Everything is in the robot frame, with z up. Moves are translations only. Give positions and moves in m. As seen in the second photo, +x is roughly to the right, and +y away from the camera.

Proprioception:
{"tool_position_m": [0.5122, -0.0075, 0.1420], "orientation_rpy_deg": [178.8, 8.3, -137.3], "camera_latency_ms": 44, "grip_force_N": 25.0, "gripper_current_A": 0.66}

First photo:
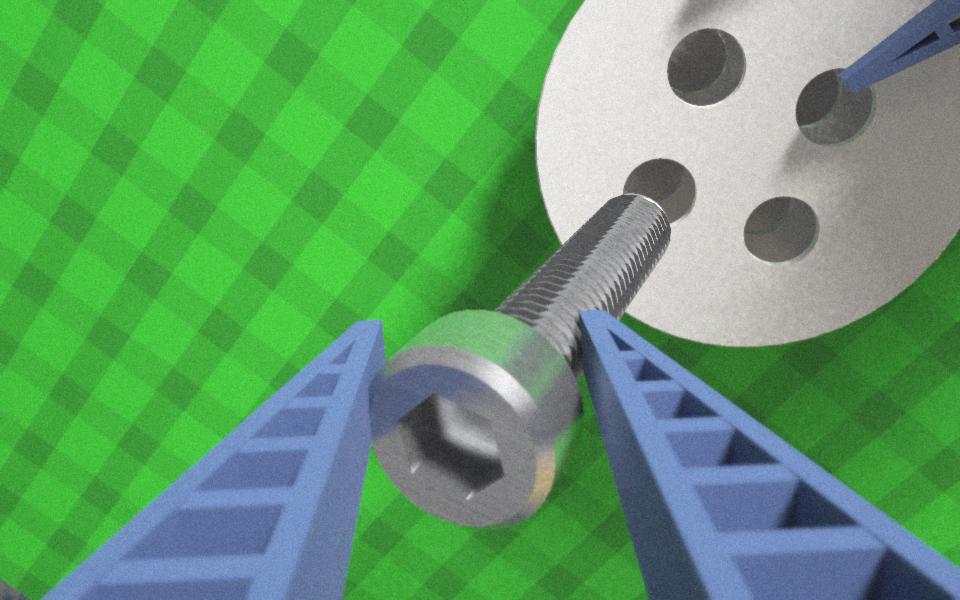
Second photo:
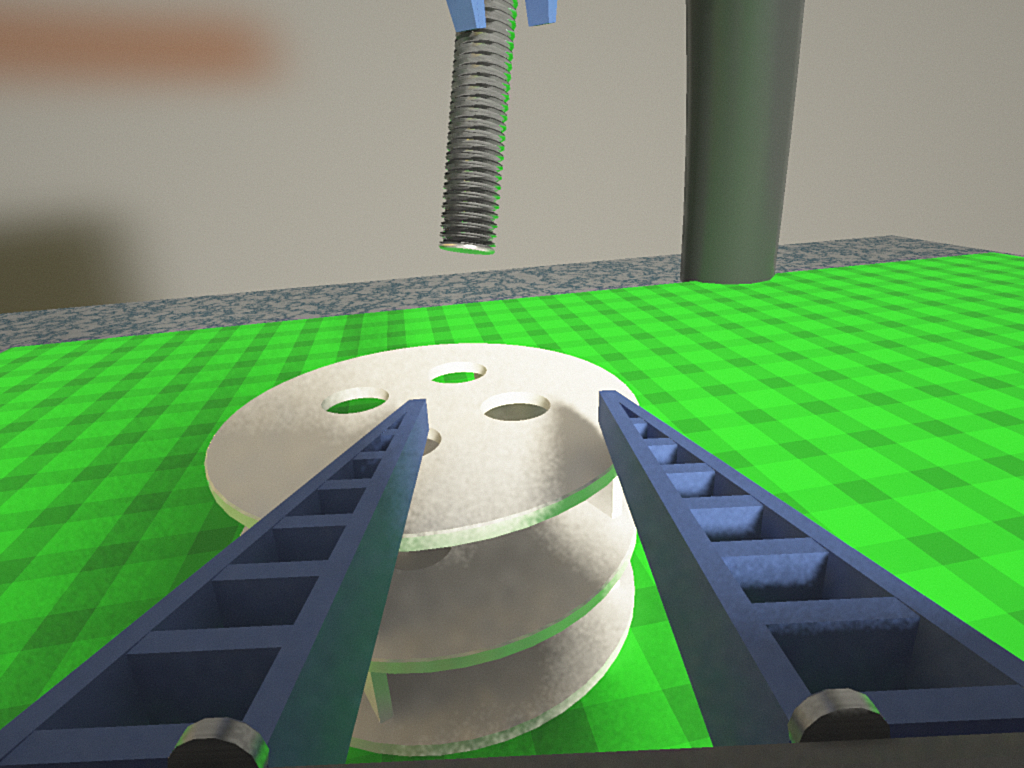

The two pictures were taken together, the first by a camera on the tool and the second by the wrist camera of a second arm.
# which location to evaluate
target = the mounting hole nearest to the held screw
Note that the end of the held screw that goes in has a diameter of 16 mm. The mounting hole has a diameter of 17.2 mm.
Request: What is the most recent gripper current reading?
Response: 0.66 A
